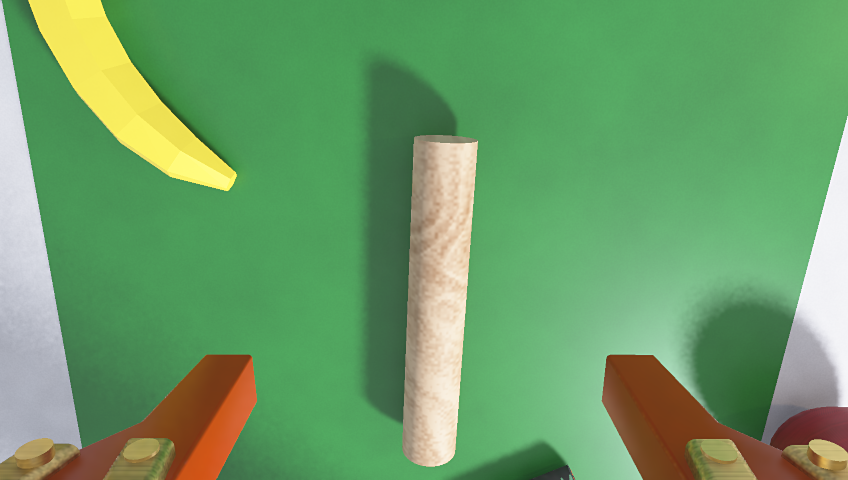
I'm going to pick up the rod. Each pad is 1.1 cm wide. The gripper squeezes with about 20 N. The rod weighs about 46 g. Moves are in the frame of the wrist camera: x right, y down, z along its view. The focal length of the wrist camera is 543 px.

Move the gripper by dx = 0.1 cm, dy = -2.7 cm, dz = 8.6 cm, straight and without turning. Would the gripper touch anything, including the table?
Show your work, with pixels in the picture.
Path of the gripper's tip: (428, 379) to (428, 242)
Height above the table: 13.8 cm to 4.8 cm
Nothing is in the way.
Answer: No
